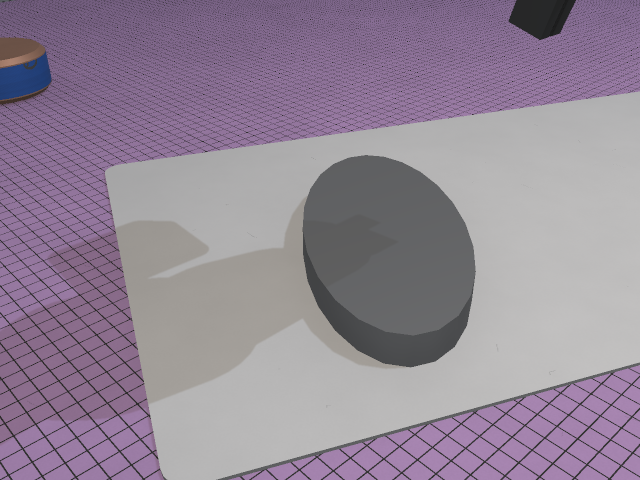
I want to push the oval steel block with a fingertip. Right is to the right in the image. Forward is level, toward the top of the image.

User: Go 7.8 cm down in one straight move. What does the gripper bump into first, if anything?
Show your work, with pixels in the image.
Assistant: Path of the gripper's tip: (534, 27) to (508, 195)
Height above the table: 12.0 cm to 4.1 cm
Nothing is in the way.
Answer: Nothing
